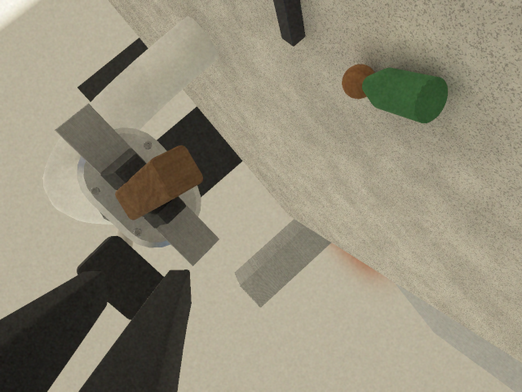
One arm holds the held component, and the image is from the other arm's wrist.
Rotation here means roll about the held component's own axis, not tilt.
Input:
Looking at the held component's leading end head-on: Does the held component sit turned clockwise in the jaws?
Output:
yes
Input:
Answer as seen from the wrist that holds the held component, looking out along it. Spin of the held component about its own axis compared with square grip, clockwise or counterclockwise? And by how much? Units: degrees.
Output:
counterclockwise, 14°
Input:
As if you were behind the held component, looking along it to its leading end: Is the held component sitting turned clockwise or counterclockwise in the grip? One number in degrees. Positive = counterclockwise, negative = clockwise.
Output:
+14
